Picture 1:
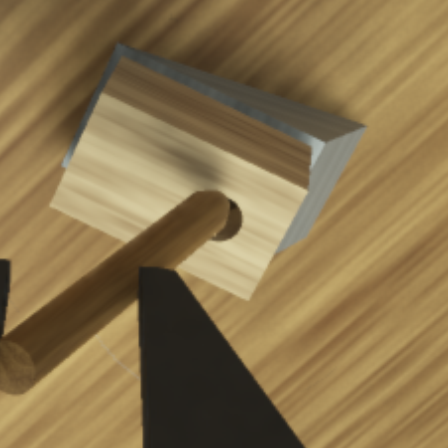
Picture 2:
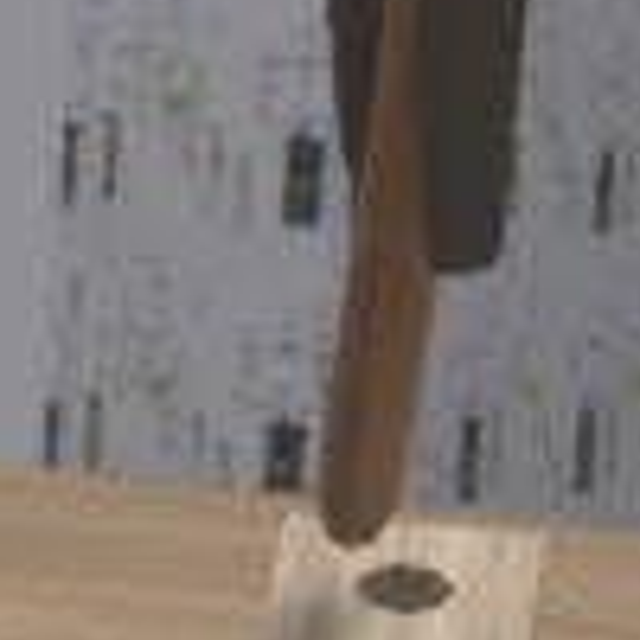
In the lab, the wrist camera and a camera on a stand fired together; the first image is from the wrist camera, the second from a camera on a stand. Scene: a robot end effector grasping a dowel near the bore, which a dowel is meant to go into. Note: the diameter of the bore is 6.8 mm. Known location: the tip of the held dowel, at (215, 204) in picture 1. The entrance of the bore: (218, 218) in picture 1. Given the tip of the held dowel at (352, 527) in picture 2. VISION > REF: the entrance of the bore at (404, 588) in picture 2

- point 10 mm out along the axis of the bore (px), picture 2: (409, 462)

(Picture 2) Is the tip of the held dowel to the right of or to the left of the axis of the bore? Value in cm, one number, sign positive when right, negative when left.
-0.38
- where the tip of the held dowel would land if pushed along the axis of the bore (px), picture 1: (219, 191)

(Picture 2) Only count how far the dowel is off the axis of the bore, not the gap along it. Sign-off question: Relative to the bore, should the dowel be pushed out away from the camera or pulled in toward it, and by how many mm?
Out away from the camera, 1.3 mm

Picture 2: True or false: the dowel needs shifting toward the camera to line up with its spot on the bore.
False
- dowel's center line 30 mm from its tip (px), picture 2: (404, 208)
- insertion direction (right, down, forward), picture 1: [0.17, -0.39, 0.90]
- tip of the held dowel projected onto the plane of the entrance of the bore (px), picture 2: (349, 595)

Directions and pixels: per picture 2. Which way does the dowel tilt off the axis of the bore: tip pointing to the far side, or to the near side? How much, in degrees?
far side, 16 degrees

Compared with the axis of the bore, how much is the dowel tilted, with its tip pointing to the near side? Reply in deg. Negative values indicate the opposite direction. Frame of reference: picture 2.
-16
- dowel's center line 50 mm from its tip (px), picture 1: (39, 344)
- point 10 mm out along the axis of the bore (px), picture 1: (211, 245)
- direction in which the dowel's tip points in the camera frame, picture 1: [0.45, -0.35, 0.82]
